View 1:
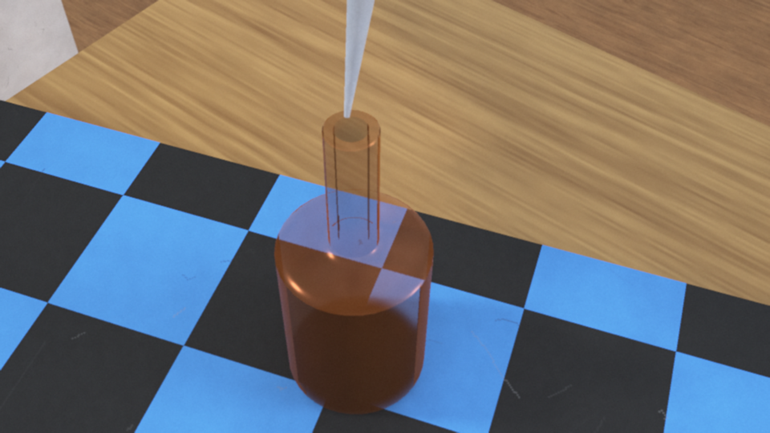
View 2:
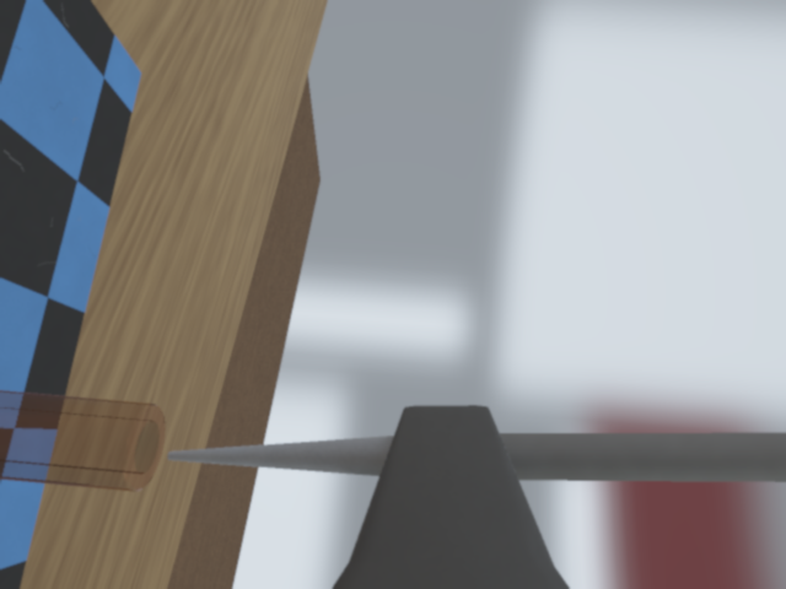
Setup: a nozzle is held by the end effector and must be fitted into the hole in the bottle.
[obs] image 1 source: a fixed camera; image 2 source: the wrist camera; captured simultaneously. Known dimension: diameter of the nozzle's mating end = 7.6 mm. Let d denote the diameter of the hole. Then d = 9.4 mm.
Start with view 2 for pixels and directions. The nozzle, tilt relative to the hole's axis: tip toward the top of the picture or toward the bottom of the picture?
down
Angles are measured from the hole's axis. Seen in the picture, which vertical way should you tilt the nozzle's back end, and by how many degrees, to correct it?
Down, 5°
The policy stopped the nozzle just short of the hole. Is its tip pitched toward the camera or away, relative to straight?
Its tip is pitched away from the camera.
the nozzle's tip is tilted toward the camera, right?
no
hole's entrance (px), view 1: (351, 129)
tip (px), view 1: (346, 115)
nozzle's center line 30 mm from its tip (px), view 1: (358, 18)
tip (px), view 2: (169, 455)
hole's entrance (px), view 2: (147, 446)
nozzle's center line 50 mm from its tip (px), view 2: (449, 456)
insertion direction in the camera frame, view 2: [-1.00, -0.08, 0.03]
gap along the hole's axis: 4.3 mm
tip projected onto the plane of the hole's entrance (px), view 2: (145, 453)
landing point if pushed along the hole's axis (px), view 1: (347, 127)
